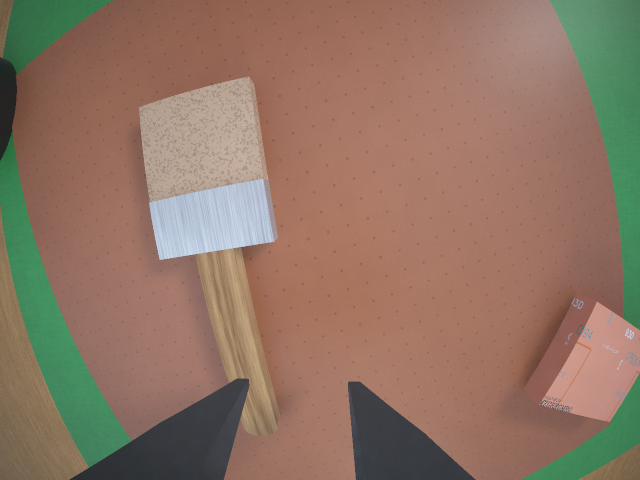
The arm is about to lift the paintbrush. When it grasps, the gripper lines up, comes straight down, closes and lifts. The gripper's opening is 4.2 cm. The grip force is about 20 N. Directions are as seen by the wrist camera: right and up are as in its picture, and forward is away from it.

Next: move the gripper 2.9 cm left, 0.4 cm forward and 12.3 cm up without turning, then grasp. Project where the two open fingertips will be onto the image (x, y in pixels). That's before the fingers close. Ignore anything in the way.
[190, 101] and [281, 95]

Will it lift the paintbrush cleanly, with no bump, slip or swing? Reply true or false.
false
